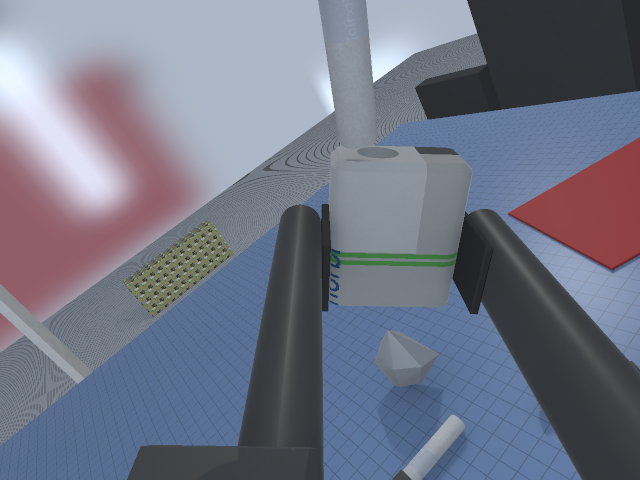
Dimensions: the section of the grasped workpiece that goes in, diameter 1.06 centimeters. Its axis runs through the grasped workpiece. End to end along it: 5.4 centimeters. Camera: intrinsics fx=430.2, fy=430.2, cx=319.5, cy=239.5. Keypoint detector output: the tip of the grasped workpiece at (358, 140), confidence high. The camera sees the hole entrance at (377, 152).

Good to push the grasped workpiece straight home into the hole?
No. Swing the grasped workpiece's tail end 9.5° right and 11.3° away from the camera, pivoting on its tip. Move the grasped workpiece 6 mm right and 7 mm away from the camera. Then guide it straight in.

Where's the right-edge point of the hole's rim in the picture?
(398, 153)

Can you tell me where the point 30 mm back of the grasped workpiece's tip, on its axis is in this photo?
(344, 21)

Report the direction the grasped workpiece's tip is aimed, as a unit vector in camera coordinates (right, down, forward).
[0.16, 0.79, 0.59]

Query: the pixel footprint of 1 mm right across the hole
3.5

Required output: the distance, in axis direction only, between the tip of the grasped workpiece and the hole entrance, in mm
5 mm

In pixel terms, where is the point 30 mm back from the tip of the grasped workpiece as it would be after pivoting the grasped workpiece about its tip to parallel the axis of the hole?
(366, 17)

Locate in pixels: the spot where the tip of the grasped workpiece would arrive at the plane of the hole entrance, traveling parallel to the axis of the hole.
(357, 157)

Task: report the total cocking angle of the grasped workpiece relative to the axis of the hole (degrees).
14.8°
